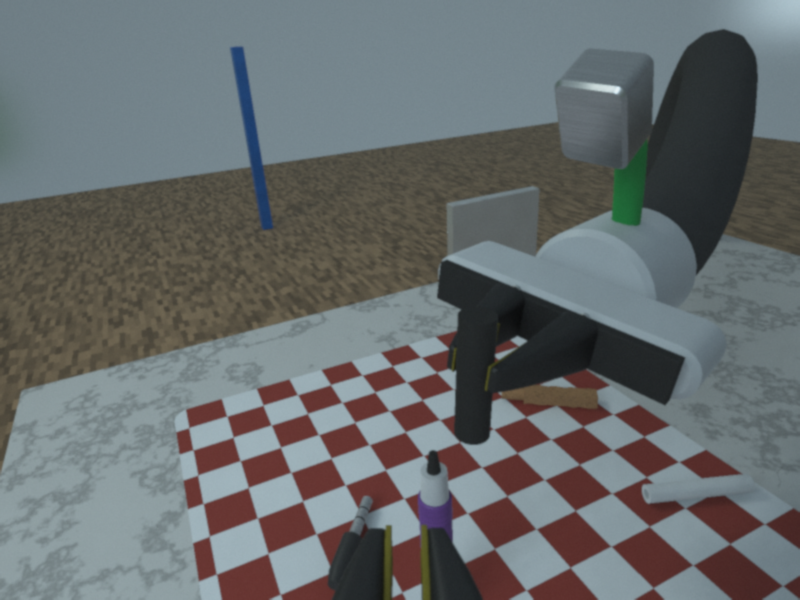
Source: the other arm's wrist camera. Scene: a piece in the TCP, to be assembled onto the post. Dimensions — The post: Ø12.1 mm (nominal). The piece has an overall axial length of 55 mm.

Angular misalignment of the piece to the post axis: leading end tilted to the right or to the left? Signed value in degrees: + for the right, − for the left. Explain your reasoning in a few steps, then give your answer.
Leading end at (471, 433)
50 mm back along its center line: (477, 326)
If it were straight, that would be at (471, 326)
The difference has a component of 5.4 px to the right
At about 2.72 px/mm, that's 5.4 / 2.72 = 2.0 mm
Its back end leans asin(2.0 / 50) = 2° that way, so its leading end points to the left
=> -2

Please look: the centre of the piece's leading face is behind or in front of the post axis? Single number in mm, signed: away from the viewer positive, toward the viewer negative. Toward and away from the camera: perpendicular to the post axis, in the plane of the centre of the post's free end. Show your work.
Leading end at (471, 433), post at (433, 453)
Gap along the axis ≈ 3.0 mm
Pushed straight on, it lands at (471, 439)
Its miss has a component of 13.9 px away from the viewer
Scale that way ≈ 1.66 px/mm
Offset = 13.9 / 1.66 = 8.4 mm
=> 8.4

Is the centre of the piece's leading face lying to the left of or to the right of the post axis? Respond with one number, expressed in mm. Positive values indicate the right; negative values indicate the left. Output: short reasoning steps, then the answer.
Leading end at (471, 433), post at (433, 453)
Gap along the axis ≈ 3.0 mm
Pushed straight on, it lands at (471, 439)
Its miss has a component of 39.1 px to the right
Scale that way ≈ 2.47 px/mm
Offset = 39.1 / 2.47 = 15.8 mm
=> 15.8

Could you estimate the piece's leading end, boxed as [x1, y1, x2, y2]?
[454, 422, 490, 445]

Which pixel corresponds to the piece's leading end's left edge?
(453, 432)

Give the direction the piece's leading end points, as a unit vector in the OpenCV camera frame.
[0.02, 0.90, 0.43]
